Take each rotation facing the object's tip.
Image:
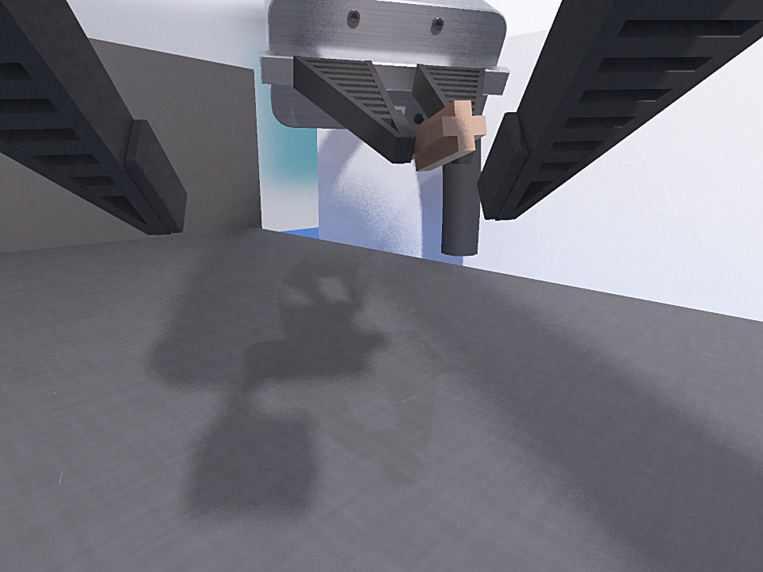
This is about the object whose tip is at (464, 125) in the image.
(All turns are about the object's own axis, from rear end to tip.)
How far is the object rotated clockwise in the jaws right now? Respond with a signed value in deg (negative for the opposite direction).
-4.3
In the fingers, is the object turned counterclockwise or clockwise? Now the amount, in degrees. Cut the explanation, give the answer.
Counterclockwise, 4.3°
